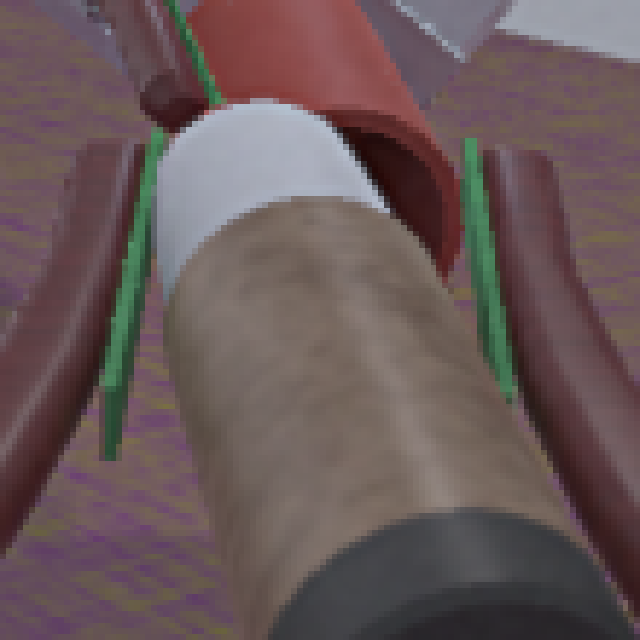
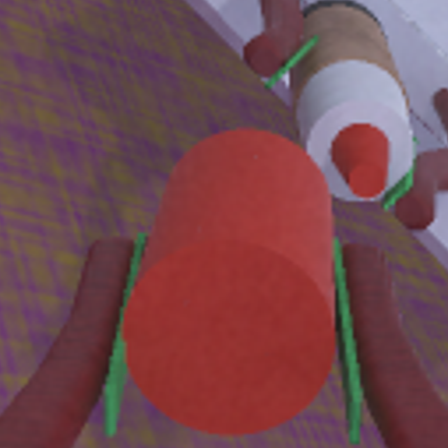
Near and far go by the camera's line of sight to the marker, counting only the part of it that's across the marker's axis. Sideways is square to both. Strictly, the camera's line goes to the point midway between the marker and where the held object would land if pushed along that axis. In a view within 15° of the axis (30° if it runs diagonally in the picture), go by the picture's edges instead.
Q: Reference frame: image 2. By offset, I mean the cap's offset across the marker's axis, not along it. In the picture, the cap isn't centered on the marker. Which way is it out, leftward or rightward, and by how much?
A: Leftward, 14.7 mm
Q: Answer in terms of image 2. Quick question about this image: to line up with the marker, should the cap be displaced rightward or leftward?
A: It should be displaced rightward.
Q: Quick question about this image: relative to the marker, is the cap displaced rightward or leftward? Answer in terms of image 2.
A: It's displaced leftward.
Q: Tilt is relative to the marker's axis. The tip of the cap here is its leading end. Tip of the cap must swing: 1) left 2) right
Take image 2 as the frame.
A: 1
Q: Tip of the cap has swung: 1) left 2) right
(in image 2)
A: 2
